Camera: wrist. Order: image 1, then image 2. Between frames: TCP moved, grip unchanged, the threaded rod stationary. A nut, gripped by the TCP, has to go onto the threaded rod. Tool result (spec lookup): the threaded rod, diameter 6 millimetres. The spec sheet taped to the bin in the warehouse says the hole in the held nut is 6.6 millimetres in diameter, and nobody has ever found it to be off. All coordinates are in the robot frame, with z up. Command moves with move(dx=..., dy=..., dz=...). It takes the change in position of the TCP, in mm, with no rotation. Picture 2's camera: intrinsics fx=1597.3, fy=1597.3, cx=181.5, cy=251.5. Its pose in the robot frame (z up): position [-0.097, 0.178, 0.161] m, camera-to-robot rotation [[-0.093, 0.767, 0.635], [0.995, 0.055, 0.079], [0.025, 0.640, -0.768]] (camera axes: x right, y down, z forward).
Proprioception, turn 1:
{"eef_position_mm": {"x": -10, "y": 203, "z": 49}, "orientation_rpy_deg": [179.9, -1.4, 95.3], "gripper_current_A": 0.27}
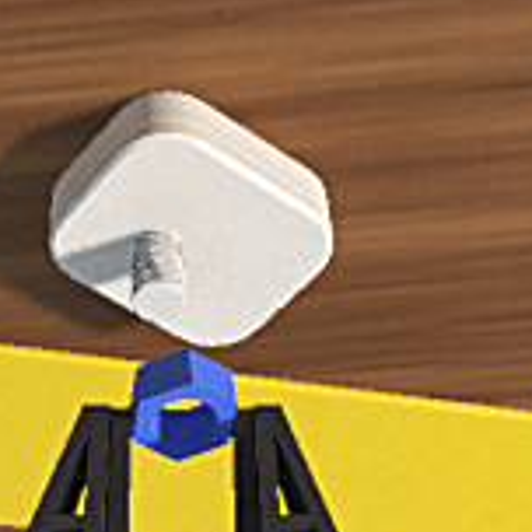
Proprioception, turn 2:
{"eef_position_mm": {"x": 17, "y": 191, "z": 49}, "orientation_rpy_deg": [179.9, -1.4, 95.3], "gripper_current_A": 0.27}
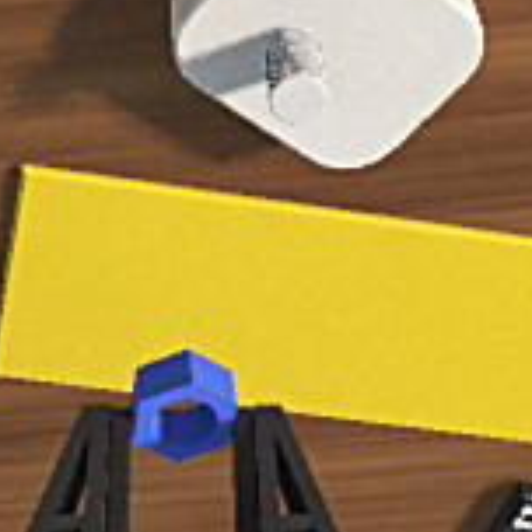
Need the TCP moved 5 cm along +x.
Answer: move(dx=50, dy=0, dz=0)
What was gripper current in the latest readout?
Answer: 0.27 A
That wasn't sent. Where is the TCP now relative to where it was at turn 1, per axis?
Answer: {"x": 27, "y": -12, "z": 0}
